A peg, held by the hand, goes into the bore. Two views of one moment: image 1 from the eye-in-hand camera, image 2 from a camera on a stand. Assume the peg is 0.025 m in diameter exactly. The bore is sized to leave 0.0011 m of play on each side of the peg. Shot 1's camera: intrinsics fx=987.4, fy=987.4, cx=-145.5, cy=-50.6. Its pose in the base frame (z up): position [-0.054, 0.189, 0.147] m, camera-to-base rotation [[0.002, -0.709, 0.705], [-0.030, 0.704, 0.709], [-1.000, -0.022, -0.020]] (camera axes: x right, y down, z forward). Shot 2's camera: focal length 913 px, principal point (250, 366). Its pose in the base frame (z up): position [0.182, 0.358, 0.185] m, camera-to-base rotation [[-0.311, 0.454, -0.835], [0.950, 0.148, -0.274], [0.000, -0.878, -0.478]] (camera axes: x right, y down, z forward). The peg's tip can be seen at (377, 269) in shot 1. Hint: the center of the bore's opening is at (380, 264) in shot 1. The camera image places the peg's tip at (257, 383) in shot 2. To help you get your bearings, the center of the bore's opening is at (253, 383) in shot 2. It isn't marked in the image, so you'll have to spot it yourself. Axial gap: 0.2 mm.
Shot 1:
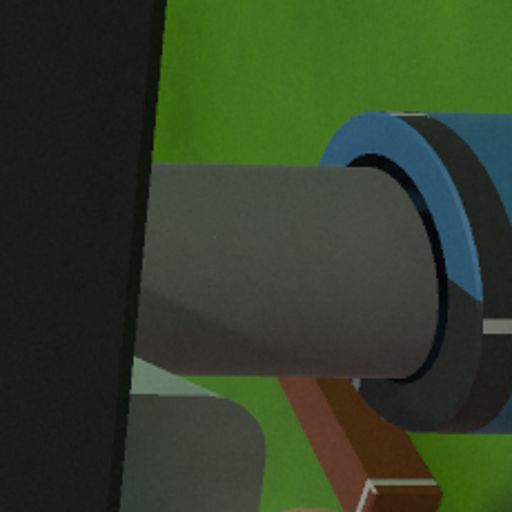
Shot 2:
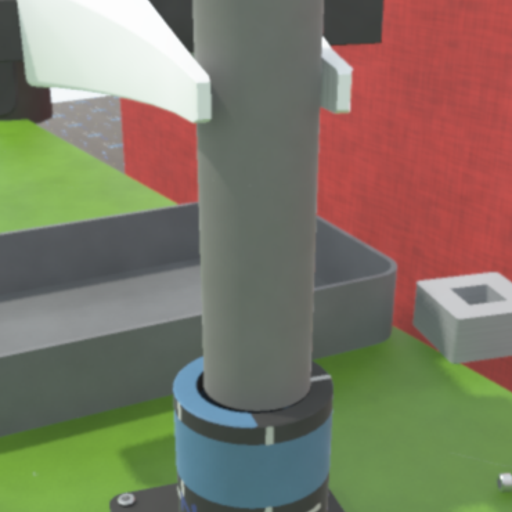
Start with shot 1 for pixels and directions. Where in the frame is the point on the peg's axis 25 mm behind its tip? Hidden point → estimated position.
(177, 266)
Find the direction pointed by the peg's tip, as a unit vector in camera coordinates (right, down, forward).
[1.00, 0.02, 0.02]
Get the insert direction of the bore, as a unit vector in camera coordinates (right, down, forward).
[1.00, 0.02, 0.02]
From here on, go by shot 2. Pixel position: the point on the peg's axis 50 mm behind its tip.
(257, 174)
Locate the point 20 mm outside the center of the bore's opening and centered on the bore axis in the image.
(253, 305)
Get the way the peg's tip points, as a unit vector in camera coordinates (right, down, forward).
[0.00, 0.88, 0.48]
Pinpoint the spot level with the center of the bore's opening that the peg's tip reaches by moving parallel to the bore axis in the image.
(257, 383)
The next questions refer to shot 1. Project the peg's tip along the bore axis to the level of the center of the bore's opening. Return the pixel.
(378, 269)
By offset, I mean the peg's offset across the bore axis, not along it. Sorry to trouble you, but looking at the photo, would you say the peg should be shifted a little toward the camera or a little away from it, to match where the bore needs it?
toward
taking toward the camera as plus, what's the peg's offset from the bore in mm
-0.7 mm
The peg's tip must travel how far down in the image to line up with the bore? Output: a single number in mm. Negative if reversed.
-0.6
